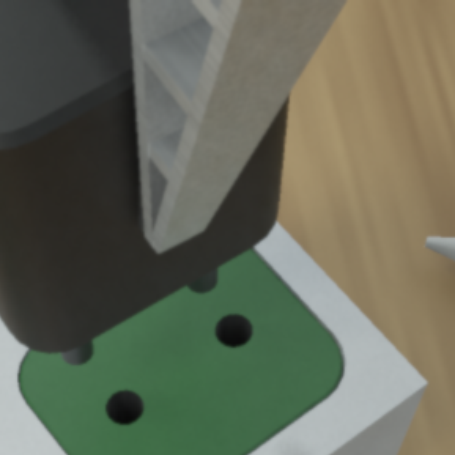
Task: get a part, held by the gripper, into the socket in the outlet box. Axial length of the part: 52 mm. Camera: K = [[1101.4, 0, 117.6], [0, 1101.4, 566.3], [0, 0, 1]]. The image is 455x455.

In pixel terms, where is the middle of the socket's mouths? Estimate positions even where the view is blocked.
[179, 368]
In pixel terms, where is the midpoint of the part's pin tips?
[140, 316]
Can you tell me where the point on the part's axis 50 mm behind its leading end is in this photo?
[105, 16]
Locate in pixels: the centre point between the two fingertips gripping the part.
[118, 157]
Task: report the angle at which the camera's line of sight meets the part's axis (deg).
31 degrees
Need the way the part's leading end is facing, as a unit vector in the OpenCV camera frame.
[0.08, 0.31, 0.95]
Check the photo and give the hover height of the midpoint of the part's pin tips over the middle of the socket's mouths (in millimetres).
10.9 mm
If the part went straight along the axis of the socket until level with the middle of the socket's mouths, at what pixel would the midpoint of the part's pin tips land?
[144, 356]
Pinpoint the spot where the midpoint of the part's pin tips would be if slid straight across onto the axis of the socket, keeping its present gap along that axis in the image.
[177, 329]
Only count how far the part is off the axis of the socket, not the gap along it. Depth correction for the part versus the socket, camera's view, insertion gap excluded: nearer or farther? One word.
nearer
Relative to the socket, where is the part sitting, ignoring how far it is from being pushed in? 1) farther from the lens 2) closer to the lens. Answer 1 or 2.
1
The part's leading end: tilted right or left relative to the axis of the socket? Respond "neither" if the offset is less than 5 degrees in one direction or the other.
neither
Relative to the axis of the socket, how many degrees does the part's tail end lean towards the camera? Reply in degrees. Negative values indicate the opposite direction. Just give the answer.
-1
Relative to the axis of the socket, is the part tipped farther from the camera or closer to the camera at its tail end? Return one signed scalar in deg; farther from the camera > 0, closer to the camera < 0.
1
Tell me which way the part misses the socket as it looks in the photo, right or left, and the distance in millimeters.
Left, 4.8 millimeters
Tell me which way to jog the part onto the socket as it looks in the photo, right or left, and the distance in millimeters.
Right, 4.8 millimeters
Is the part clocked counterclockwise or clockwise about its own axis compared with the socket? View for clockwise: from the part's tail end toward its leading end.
clockwise
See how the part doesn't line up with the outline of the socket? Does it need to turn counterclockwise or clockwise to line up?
counterclockwise
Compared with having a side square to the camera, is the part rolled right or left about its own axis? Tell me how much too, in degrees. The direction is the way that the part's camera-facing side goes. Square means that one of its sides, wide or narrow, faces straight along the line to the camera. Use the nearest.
right, 26 degrees
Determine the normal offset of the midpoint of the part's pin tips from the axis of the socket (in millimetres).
5.4 mm
